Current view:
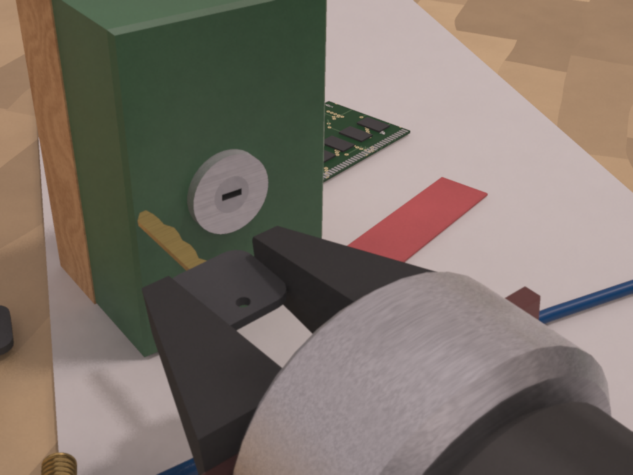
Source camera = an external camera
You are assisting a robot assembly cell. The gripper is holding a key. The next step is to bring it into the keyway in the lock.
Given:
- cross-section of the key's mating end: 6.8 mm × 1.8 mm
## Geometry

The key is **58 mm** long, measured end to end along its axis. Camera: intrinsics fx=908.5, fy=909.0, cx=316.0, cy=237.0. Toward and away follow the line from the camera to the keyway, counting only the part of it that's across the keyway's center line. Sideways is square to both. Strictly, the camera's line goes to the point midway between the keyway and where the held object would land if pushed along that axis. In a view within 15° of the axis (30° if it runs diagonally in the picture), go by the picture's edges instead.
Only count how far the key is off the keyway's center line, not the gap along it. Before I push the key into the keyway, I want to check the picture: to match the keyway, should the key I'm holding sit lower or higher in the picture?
higher
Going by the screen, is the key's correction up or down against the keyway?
The correction is up on the screen.
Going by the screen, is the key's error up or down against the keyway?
The error is down on the screen.
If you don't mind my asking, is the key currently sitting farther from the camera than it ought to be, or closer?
closer
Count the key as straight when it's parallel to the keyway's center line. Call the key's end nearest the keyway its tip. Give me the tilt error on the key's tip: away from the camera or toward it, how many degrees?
Toward the camera, 2.4°
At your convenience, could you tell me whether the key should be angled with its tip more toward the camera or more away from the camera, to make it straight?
Away
